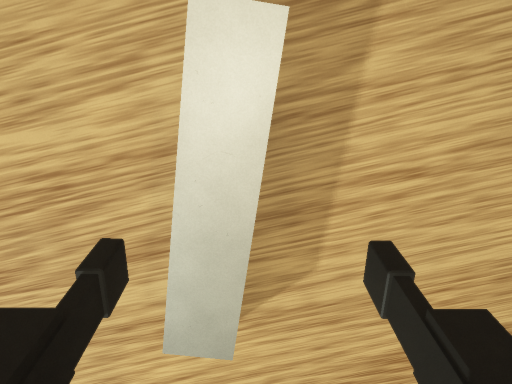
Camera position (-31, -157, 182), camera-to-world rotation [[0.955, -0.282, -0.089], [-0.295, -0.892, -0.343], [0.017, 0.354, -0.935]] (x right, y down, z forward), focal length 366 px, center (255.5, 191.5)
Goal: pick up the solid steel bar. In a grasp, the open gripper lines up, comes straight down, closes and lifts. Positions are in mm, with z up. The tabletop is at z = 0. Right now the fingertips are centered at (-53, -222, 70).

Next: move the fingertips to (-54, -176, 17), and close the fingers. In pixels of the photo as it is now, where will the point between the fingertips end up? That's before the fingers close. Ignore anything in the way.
(214, 112)

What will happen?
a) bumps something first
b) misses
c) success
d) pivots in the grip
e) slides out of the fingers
d

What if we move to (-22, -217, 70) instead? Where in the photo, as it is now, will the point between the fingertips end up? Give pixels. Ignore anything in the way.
(327, 226)

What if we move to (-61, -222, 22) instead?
(230, 212)
